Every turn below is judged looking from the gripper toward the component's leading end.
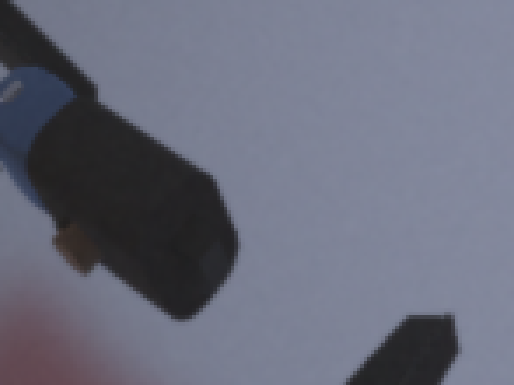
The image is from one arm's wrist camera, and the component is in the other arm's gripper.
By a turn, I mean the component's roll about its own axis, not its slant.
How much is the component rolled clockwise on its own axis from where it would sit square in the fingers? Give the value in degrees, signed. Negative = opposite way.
19

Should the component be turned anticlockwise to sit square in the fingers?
Yes
